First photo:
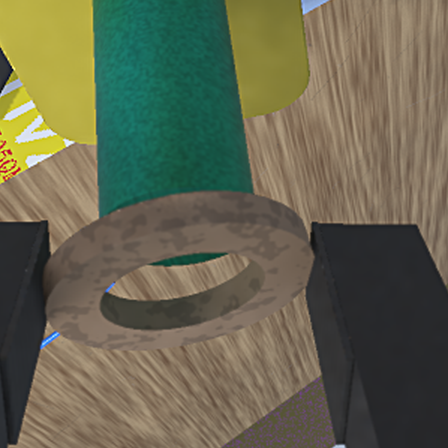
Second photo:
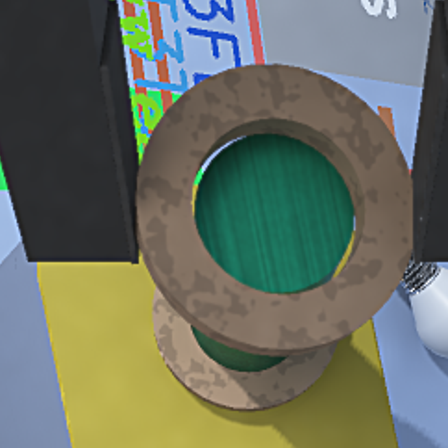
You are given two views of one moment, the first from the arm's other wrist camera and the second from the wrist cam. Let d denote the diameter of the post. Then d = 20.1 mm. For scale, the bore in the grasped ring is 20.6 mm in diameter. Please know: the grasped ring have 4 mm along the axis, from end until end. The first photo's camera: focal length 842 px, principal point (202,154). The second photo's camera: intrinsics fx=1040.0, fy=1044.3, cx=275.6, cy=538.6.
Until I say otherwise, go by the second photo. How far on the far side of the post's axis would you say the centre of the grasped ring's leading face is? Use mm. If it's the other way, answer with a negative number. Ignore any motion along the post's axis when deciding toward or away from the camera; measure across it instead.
-2.0
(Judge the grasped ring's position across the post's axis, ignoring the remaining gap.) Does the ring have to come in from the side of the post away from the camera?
No
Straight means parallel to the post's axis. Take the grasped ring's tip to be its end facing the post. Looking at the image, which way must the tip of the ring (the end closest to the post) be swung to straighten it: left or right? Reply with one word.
right
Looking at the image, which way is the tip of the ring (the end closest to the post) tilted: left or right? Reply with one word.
left
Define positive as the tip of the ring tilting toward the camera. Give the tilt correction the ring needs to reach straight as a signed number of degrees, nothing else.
-2
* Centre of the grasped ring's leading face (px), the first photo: (176,263)
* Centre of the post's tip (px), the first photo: (179,229)
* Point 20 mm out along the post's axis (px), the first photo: (193,385)
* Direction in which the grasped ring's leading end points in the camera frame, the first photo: [-0.20, -0.81, 0.55]
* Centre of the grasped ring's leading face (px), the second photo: (273,218)
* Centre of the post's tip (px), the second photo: (275,212)
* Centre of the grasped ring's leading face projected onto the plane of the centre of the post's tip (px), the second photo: (270,227)
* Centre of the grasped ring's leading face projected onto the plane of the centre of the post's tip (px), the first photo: (174,237)
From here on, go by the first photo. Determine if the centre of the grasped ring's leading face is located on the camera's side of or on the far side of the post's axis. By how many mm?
Far side, 1.9 mm
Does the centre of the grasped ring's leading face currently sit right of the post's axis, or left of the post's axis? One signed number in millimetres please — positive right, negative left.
-0.7
